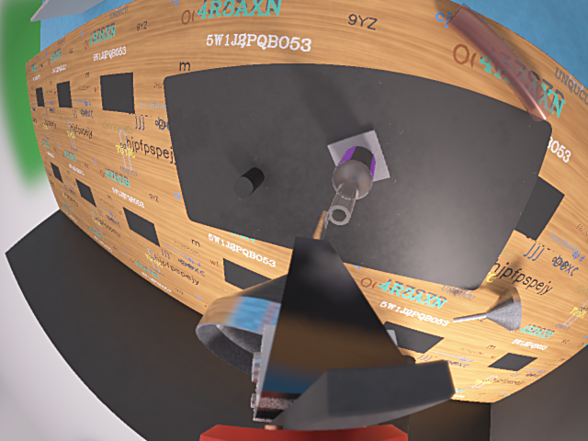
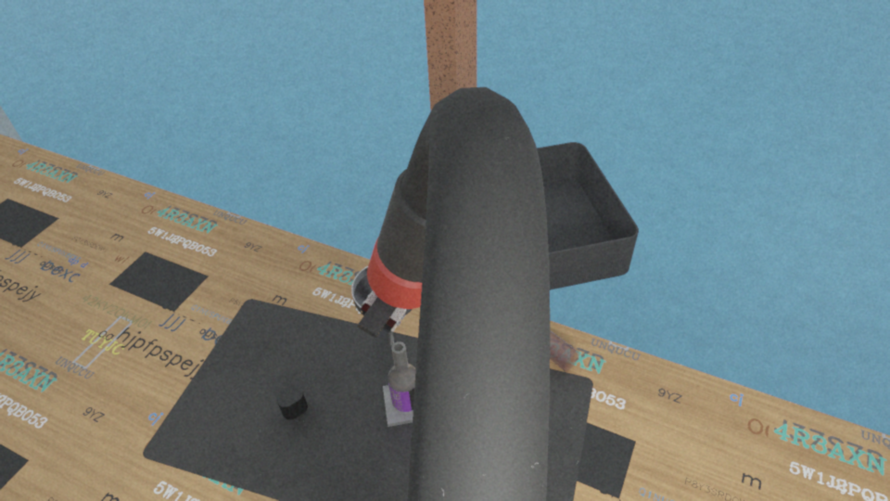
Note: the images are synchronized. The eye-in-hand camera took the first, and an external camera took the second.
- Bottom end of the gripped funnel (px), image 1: (324, 215)
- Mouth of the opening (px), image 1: (338, 215)
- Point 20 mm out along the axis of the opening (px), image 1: (331, 234)
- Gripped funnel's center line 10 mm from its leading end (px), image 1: (320, 225)
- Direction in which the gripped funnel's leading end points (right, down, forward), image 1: [0.28, -0.59, 0.75]
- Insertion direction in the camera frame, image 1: [0.35, -0.53, 0.77]
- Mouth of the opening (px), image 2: (398, 347)
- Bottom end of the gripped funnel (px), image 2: (390, 342)
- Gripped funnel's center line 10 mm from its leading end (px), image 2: (390, 337)
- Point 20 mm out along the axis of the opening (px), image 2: (396, 335)
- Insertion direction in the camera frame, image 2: [0.04, 0.70, 0.72]
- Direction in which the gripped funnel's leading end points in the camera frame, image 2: [-0.01, 0.64, 0.77]
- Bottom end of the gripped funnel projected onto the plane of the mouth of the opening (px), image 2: (391, 345)
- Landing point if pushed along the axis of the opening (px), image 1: (325, 211)
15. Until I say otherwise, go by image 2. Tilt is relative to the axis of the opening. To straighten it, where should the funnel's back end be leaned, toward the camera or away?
It should be leaned away from the camera.
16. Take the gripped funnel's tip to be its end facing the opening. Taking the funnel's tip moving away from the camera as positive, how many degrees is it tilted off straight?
5°
